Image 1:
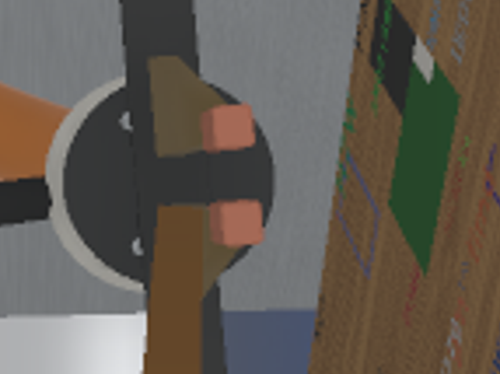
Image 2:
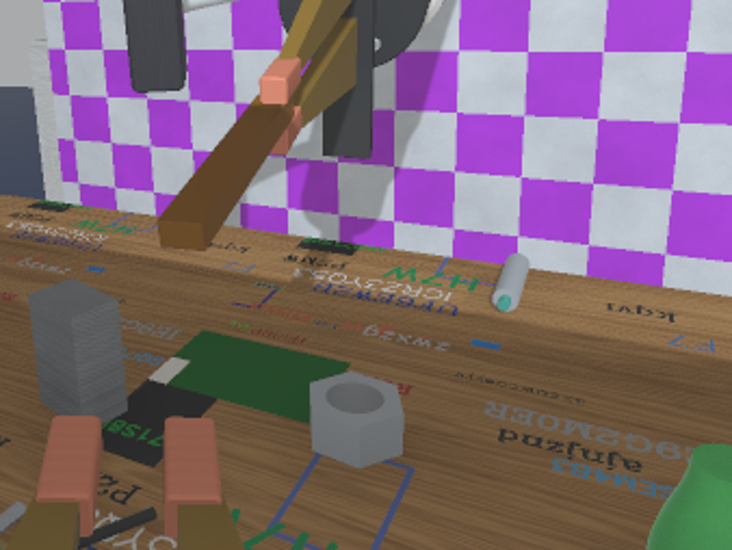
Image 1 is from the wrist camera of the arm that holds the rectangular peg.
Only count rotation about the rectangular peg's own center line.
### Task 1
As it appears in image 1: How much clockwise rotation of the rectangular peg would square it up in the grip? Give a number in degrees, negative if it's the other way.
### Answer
-3
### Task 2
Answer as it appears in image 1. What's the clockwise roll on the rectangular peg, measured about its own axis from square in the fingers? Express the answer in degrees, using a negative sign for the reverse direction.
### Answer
3
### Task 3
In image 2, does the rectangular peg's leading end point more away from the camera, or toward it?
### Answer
toward
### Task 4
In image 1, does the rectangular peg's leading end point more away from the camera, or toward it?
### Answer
away
